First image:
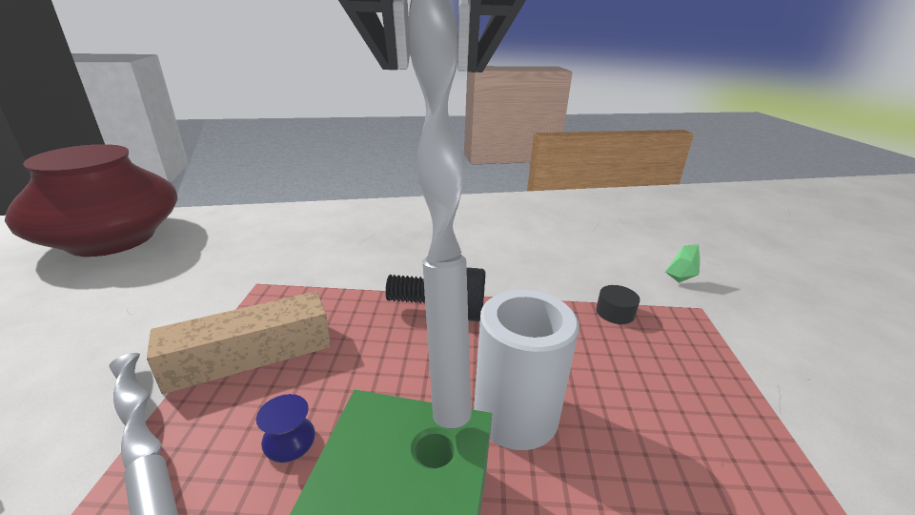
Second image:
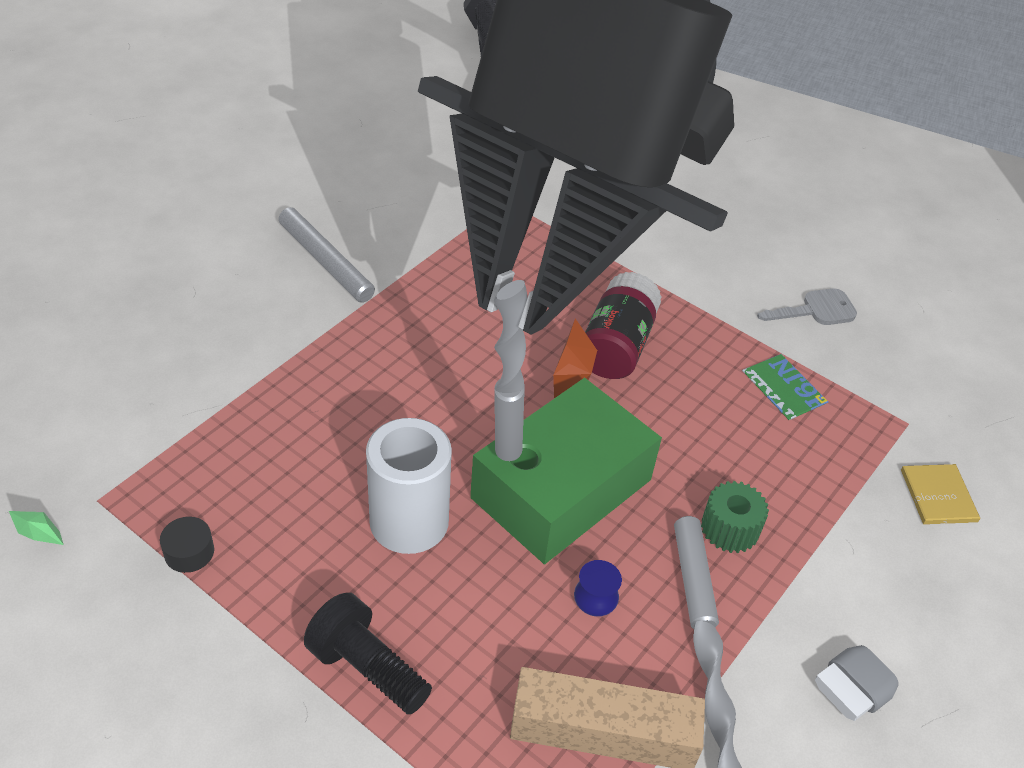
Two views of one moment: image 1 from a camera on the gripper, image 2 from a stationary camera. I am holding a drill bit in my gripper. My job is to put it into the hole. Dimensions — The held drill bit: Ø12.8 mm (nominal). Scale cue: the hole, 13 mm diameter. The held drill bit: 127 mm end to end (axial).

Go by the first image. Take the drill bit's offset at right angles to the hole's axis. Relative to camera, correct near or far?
Near
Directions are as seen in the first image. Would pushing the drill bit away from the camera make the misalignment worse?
Yes
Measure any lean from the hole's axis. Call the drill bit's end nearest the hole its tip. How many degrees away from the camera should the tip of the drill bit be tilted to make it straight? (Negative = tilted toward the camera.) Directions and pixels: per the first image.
11°
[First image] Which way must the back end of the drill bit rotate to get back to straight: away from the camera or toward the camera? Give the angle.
Toward the camera, 11°
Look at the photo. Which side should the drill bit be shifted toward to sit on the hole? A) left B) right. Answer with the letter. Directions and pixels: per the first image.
A
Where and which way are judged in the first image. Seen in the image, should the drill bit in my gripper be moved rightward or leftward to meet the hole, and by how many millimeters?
Leftward, 5.6 mm
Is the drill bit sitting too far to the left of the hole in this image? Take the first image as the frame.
No
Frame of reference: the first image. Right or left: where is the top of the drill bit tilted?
left
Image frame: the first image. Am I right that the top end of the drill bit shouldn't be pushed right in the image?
No
